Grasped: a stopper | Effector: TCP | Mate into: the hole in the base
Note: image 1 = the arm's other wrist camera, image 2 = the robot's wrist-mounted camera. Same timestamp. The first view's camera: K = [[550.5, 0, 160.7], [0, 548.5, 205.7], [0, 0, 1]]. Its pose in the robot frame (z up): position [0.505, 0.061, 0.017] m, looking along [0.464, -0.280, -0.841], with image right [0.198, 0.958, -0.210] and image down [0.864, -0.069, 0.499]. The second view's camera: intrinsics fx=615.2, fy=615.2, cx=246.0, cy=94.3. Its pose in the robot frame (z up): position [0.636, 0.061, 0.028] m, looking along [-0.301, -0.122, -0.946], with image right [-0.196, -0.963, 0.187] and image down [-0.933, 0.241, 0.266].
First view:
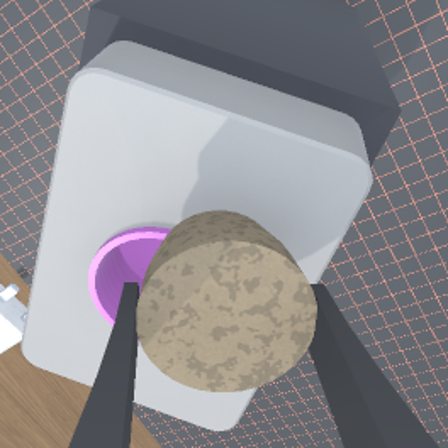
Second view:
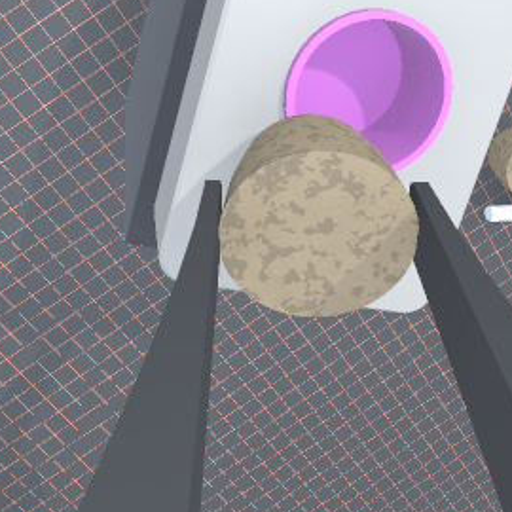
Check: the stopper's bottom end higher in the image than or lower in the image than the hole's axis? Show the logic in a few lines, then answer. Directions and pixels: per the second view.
Leading end at [307, 174], hole at [371, 98]
Gap along the axis ≈ 4.6 mm
Pushed straight in, it lands at [302, 166]
Its miss has a component of 64.2 px toward the bottom of the picture
Scale that way ≈ 4.41 px/mm
Offset = 64.2 / 4.41 = 14.6 mm
=> lower
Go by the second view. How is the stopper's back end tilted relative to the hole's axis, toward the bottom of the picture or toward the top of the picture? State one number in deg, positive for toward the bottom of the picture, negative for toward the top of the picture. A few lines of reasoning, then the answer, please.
Leading end at [307, 174]
20 mm back along its center line: [316, 232]
If it were straight, that would be at [339, 218]
The difference has a component of 13.2 px toward the bottom of the picture
At about 5.08 px/mm, that's 13.2 / 5.08 = 2.6 mm
Its back end leans asin(2.6 / 20) = 7° that way, so its leading end points toward the top of the picture
=> 7
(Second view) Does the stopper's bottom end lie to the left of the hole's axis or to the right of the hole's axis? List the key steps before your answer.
Leading end at [307, 174], hole at [371, 98]
Gap along the axis ≈ 4.6 mm
Pushed straight in, it lands at [302, 166]
Its miss has a component of 66.7 px left
Scale that way ≈ 4.47 px/mm
Offset = 66.7 / 4.47 = 14.9 mm
=> left
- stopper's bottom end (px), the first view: [216, 265]
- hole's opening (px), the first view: [158, 293]
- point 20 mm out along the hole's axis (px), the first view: [139, 349]
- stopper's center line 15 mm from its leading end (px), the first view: [222, 301]
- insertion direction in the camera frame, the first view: [0.21, -0.50, 0.84]
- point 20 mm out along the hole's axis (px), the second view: [412, 127]
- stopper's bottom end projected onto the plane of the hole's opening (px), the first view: [219, 254]
